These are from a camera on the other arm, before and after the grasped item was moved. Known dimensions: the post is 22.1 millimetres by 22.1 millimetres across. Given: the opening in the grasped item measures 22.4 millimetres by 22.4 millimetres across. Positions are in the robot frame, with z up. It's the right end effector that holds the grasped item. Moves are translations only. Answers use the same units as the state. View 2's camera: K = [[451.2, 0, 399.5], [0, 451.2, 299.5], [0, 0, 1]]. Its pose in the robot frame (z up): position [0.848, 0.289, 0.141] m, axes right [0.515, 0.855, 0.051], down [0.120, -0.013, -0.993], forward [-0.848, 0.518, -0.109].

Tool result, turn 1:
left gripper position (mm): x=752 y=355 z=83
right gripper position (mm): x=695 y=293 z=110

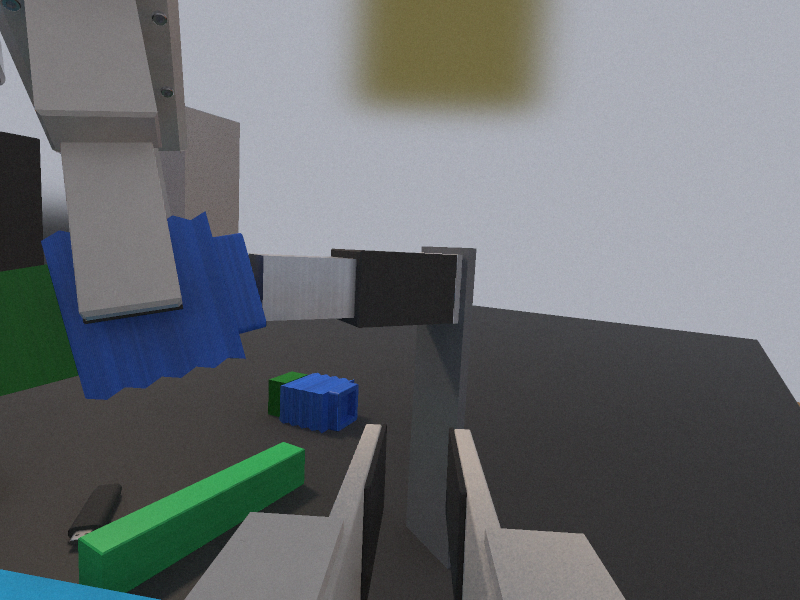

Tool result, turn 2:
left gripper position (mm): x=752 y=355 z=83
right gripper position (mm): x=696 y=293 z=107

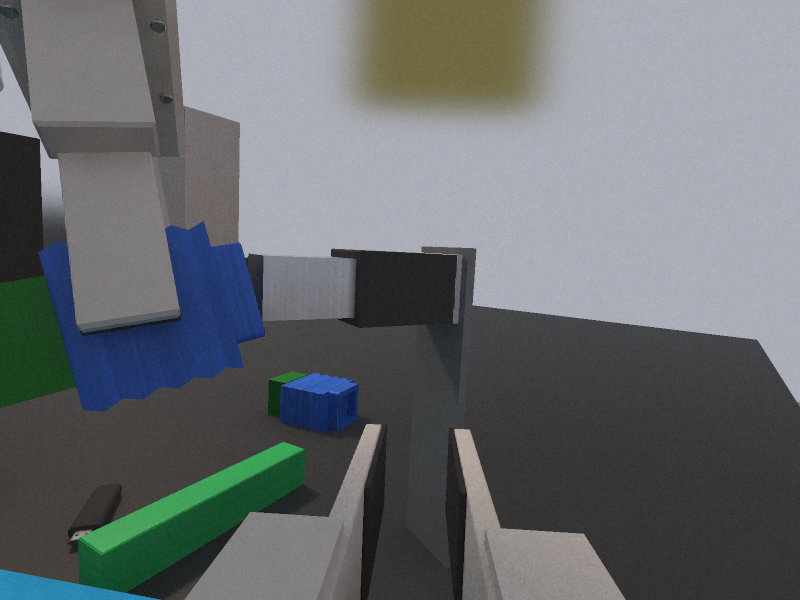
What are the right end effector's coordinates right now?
x=696 y=293 z=107
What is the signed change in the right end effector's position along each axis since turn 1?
x=1 y=0 z=-3
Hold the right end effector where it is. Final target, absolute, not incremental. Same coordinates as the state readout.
x=696 y=293 z=107
